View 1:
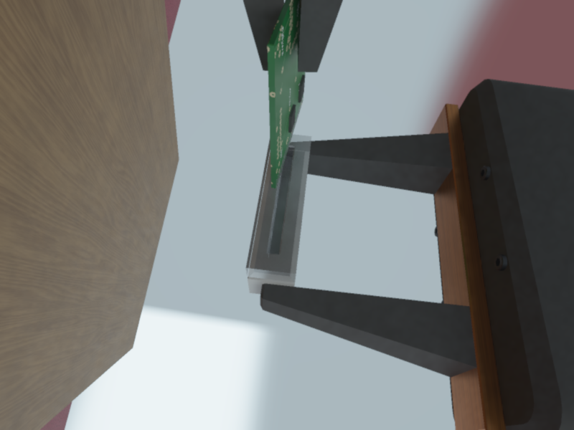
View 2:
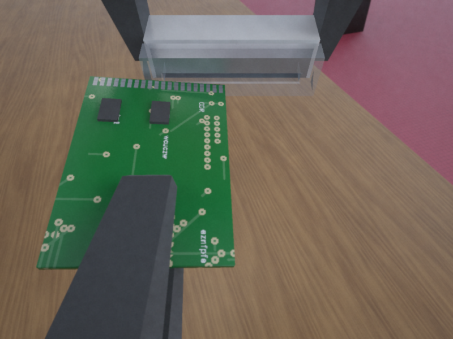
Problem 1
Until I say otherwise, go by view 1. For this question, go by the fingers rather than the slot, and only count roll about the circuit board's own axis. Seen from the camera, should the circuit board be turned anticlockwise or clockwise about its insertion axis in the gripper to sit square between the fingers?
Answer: Anticlockwise

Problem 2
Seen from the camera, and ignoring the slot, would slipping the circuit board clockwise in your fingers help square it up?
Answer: No

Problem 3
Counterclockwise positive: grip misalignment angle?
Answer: -13°

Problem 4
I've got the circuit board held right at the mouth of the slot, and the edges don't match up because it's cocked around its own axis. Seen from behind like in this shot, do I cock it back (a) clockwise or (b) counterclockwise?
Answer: b

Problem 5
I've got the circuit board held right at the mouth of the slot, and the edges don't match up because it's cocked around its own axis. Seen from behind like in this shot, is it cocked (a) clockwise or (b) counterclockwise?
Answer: a

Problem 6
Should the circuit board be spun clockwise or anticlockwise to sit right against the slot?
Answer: anticlockwise

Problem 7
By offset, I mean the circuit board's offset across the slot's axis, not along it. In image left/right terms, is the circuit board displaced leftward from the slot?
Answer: No

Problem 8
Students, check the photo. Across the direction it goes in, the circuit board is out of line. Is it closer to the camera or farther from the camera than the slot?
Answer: Farther

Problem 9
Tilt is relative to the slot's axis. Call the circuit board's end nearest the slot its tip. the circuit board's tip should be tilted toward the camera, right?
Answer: yes

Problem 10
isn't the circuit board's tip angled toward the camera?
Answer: no
